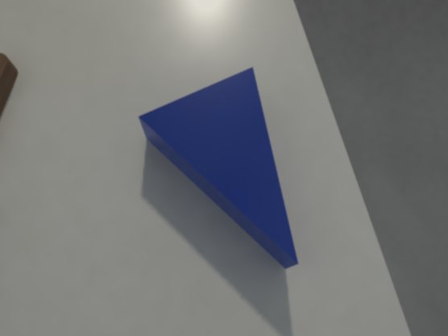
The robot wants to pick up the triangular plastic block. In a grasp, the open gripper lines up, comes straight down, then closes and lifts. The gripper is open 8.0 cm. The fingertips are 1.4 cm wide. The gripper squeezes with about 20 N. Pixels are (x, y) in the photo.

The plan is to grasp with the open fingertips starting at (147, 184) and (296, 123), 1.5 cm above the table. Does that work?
Yes.
